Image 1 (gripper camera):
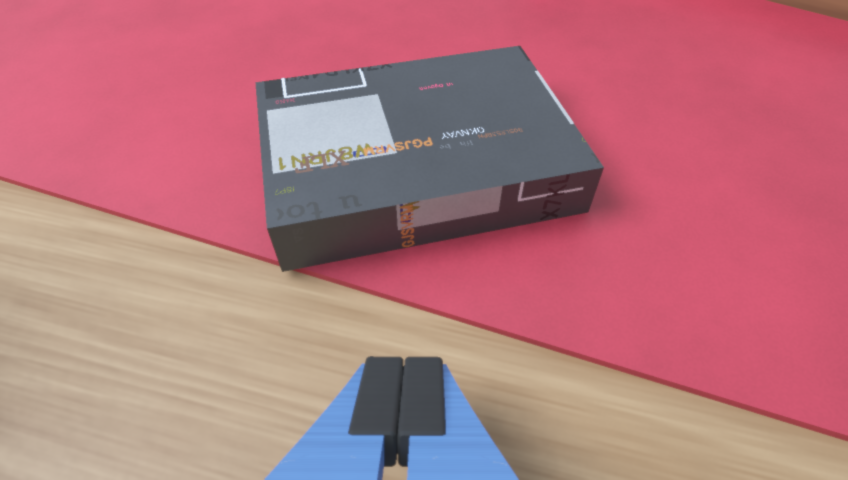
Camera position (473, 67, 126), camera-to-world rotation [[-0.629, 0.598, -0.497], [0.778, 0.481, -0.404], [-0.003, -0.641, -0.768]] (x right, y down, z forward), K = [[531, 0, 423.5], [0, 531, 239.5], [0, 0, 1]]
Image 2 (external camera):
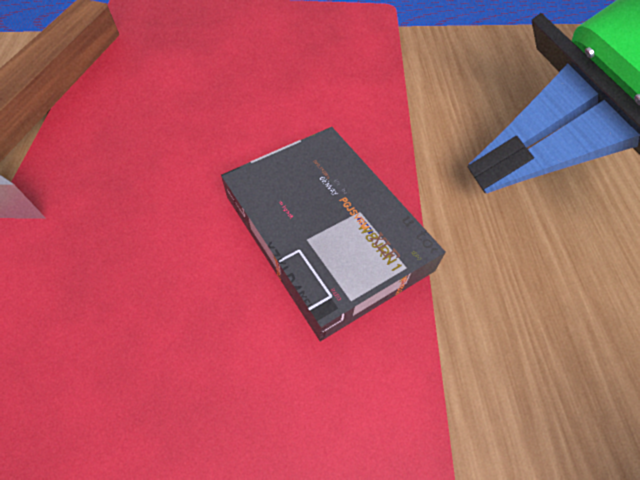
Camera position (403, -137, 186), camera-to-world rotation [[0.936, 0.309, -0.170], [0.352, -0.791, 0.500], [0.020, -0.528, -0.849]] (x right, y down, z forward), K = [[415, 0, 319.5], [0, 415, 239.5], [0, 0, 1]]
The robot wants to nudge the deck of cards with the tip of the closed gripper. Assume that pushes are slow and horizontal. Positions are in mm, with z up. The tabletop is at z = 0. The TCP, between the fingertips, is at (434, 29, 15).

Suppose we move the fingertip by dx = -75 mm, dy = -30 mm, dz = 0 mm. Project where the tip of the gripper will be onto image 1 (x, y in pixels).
(483, 145)

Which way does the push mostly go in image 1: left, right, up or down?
up

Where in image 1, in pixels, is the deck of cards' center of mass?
(415, 144)

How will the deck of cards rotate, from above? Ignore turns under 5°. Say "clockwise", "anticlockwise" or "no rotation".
anticlockwise
